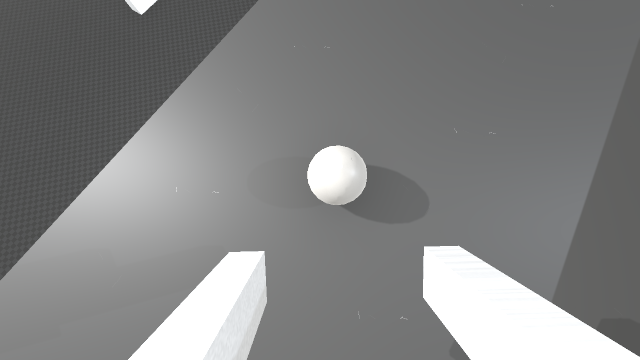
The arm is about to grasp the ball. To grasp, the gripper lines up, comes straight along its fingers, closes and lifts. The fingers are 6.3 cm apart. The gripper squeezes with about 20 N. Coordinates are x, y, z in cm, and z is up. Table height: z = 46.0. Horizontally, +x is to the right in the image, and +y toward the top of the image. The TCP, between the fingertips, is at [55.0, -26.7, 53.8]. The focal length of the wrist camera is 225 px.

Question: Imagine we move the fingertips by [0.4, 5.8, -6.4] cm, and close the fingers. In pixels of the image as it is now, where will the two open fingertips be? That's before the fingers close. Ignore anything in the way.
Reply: [295, 177] and [379, 175]

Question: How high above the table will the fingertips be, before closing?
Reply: 1.4 cm

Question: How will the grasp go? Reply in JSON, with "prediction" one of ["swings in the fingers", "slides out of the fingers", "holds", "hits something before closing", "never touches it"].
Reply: {"prediction": "holds"}

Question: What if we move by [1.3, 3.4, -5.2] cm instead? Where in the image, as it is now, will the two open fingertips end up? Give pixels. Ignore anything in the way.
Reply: [307, 208] and [401, 206]

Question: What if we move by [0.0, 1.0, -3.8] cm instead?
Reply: [283, 245] and [391, 242]

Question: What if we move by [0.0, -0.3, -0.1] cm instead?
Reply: [266, 282] and [421, 277]

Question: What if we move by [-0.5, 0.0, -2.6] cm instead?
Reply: [268, 266] and [389, 263]
